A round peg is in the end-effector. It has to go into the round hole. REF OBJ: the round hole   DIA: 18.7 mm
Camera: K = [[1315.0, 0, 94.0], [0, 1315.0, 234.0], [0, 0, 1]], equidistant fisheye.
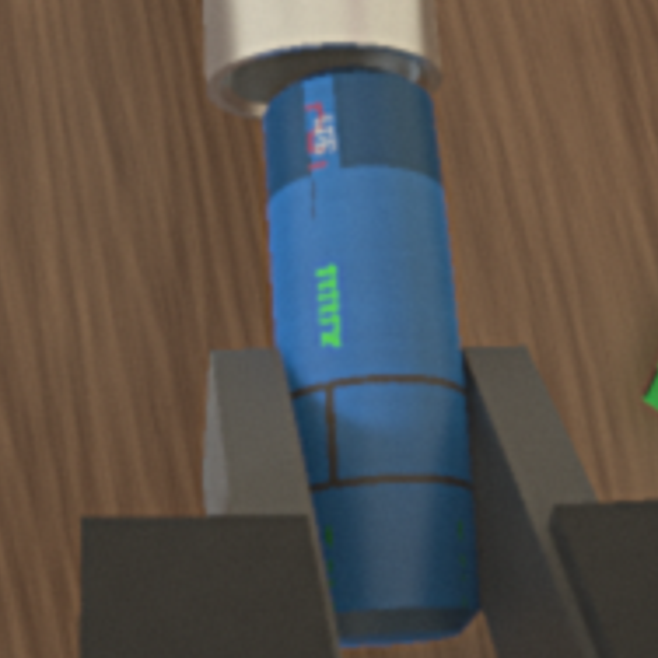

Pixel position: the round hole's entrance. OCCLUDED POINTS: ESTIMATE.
(324, 86)
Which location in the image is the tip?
(346, 98)
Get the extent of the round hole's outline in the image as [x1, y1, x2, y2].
[228, 51, 419, 117]
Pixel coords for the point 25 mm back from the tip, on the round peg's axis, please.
(367, 346)
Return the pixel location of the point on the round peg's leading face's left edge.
(280, 104)
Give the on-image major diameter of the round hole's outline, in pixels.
191 px
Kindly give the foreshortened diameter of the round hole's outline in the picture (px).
66 px
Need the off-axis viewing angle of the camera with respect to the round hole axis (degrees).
70 deg
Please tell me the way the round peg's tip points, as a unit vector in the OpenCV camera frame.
[0.00, -0.92, 0.39]
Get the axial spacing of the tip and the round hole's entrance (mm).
1.2 mm
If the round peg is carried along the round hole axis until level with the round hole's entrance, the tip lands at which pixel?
(346, 87)
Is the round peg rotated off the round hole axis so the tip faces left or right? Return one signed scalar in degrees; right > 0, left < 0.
-1
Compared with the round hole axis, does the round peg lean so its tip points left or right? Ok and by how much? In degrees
left, 1 deg
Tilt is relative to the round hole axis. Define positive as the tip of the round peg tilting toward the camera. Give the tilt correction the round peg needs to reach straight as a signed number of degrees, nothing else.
9
